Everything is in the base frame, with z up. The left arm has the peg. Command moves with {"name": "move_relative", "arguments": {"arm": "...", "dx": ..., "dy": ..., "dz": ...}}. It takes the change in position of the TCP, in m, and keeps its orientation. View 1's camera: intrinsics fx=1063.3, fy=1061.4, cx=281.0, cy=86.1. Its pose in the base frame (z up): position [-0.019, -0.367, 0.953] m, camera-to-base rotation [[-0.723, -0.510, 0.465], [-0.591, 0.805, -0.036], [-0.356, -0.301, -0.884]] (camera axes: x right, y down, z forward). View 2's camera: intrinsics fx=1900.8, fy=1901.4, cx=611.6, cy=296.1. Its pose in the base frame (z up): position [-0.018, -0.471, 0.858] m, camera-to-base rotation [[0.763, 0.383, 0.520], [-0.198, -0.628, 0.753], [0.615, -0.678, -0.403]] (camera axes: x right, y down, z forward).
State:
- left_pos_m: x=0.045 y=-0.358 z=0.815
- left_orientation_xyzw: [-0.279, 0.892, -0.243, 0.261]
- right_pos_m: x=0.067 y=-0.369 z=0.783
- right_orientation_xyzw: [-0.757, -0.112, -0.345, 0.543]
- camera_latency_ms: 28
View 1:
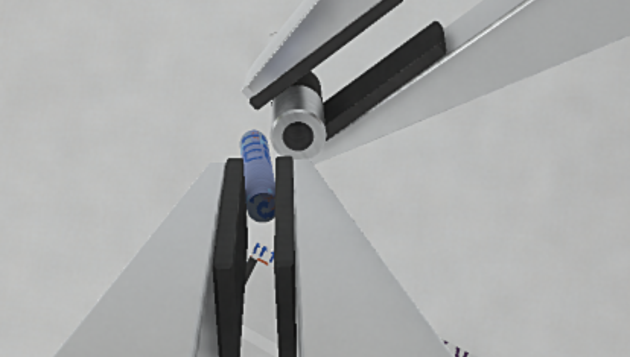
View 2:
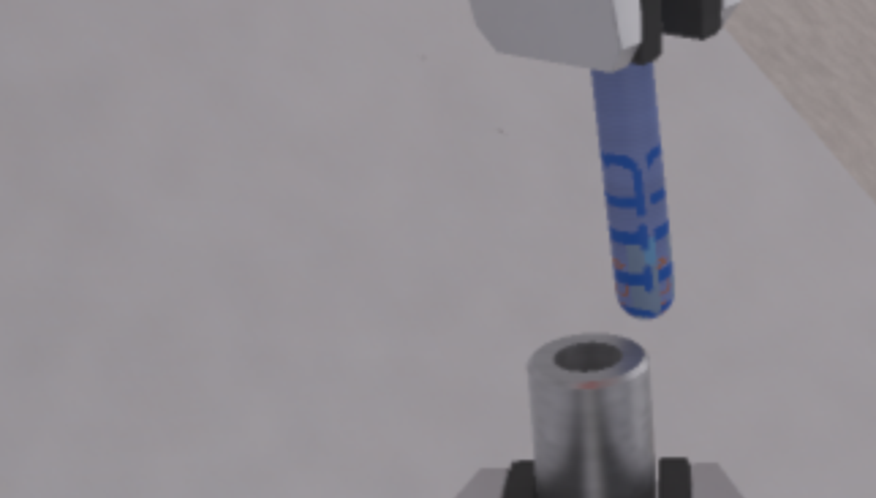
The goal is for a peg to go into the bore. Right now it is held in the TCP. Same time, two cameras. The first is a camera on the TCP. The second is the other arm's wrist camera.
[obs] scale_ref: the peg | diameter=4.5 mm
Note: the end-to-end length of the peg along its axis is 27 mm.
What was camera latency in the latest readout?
28 ms
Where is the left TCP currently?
x=0.045 y=-0.358 z=0.815
